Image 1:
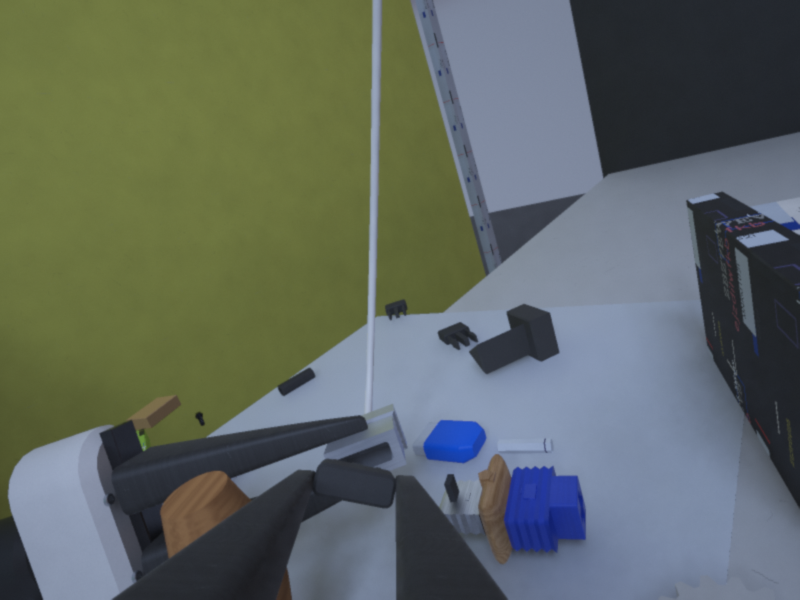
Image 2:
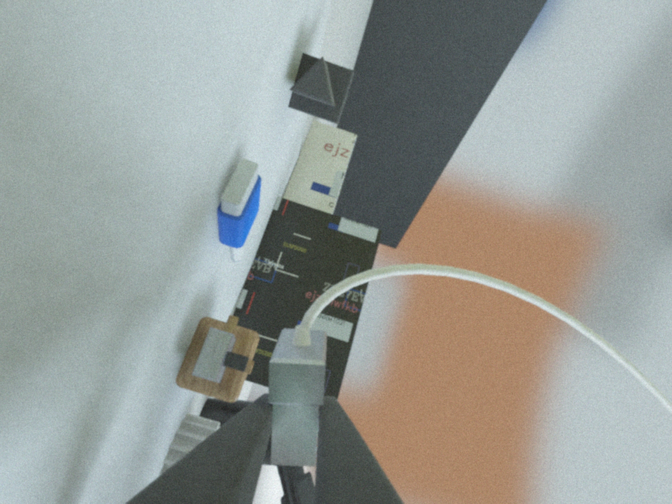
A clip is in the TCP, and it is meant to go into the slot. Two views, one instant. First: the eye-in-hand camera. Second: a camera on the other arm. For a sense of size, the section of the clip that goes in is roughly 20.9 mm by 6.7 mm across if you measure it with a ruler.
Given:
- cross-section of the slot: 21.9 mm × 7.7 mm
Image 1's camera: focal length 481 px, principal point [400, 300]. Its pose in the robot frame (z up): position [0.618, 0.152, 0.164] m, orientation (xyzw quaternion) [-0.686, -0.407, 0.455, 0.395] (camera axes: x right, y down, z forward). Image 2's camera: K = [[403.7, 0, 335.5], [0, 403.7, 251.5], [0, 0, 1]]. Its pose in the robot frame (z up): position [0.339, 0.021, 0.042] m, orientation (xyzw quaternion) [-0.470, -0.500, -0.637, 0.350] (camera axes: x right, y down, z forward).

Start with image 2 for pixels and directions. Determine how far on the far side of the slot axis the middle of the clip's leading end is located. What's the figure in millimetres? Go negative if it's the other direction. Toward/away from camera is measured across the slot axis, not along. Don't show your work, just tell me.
-4.1

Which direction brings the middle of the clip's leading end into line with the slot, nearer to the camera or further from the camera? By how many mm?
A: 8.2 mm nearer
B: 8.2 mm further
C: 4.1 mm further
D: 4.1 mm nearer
C

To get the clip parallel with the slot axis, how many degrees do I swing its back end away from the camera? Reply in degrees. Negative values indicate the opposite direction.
-6

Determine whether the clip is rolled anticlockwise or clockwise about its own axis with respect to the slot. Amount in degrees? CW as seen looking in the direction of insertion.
32° clockwise

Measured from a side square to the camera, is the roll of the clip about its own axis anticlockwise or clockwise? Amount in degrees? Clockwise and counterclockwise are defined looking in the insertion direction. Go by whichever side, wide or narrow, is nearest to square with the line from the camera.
17° clockwise

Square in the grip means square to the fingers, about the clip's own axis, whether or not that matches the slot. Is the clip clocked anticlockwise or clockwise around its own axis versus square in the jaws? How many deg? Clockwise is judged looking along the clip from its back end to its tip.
8° clockwise

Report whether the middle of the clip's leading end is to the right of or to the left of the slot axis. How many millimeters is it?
1.4 mm left

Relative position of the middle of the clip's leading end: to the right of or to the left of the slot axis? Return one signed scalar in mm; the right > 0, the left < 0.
-1.4

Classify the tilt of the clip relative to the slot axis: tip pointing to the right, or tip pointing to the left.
left

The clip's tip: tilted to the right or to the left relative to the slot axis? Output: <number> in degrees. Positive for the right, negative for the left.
-13
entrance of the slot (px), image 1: [365, 459]
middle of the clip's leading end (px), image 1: [355, 472]
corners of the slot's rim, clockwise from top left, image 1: [335, 460], [387, 440], [394, 458], [342, 478]
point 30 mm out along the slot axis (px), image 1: [362, 489]
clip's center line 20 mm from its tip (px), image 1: [355, 478]
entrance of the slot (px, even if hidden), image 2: [296, 440]
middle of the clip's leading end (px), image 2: [291, 464]
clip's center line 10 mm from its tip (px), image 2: [296, 486]
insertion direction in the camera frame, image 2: [0.06, -0.99, -0.13]
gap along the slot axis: 6.9 mm
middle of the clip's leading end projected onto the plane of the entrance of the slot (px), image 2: [292, 446]
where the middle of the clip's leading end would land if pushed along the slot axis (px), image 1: [356, 466]

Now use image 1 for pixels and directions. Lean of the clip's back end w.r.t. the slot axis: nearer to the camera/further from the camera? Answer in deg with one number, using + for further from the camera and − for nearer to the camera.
-14

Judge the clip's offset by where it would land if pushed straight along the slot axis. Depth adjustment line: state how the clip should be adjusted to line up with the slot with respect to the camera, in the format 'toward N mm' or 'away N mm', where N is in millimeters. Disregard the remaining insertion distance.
toward 2.9 mm
